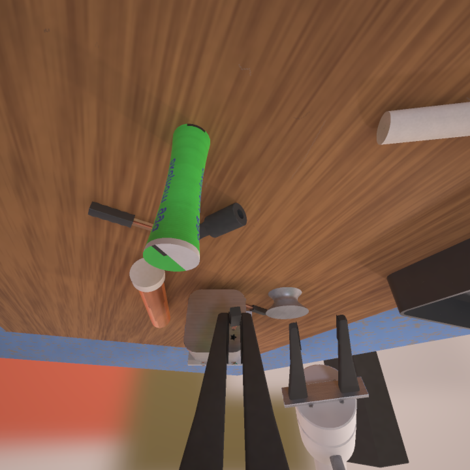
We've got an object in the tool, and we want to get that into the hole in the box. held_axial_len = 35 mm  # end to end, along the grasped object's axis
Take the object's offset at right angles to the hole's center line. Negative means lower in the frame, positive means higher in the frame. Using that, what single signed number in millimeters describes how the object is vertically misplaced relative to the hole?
+2.5 mm
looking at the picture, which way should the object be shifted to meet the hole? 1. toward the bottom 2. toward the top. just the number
1
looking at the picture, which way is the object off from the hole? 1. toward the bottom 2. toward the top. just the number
2
